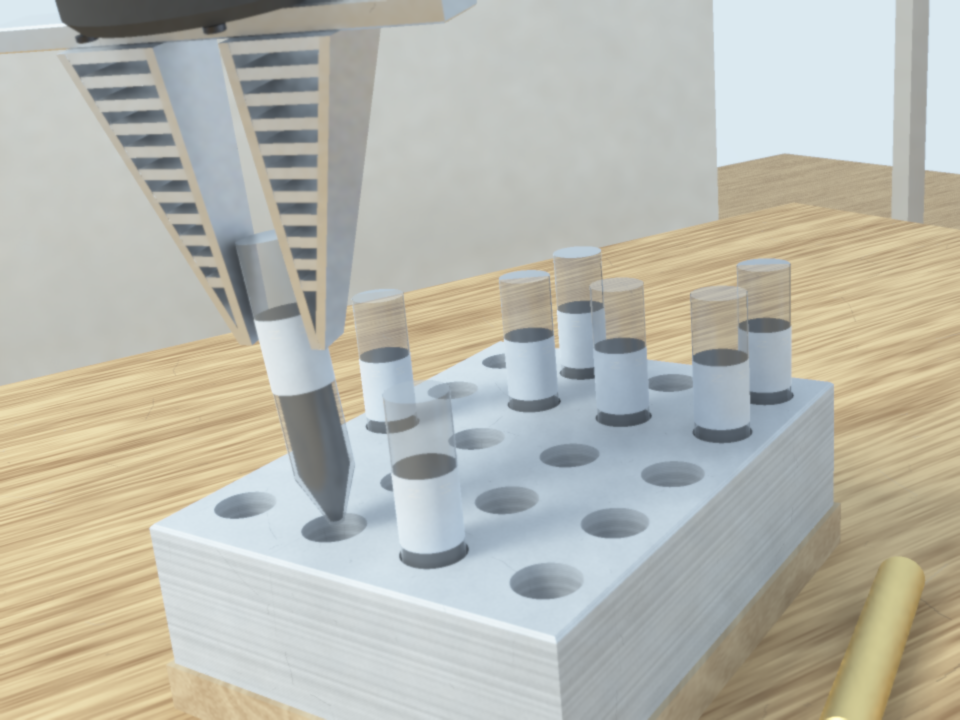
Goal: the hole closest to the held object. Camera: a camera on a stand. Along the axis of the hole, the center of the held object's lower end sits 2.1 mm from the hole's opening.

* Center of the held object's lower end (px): x=337, y=521
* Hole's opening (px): x=334, y=527
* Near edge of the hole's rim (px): x=336, y=541
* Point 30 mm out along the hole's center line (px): x=319, y=422
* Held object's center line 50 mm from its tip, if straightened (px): x=312, y=342

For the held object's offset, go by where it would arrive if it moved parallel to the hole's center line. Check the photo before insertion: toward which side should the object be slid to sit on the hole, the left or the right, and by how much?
The left, 0.9 mm

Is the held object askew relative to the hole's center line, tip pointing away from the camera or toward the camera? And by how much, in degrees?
Toward, 2°
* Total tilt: 6°
